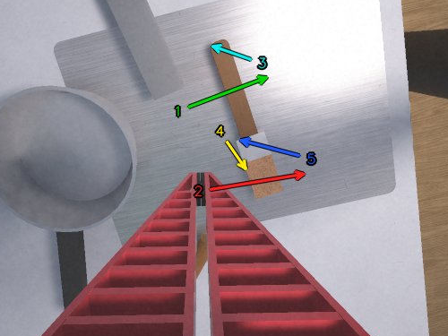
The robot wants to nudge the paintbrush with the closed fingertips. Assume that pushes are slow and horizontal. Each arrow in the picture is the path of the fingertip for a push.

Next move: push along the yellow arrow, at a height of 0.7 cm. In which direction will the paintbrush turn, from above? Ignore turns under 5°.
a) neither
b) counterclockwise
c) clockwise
a
